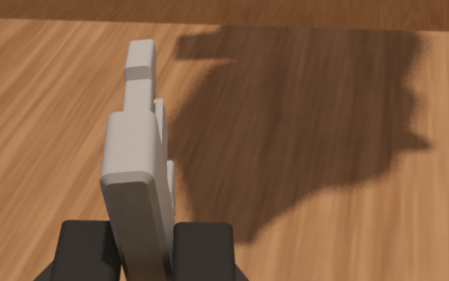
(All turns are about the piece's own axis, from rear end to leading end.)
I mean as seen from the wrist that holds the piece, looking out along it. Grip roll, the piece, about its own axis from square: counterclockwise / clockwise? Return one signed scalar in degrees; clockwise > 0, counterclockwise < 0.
-7
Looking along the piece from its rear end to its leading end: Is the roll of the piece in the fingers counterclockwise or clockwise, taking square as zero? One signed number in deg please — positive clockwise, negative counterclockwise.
-7
